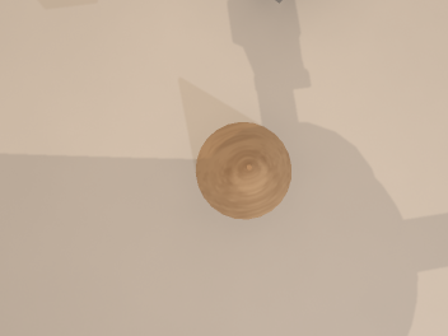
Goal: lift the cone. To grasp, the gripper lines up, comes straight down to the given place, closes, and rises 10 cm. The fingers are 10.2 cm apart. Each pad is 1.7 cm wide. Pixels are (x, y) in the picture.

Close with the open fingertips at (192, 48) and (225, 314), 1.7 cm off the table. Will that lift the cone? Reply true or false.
false
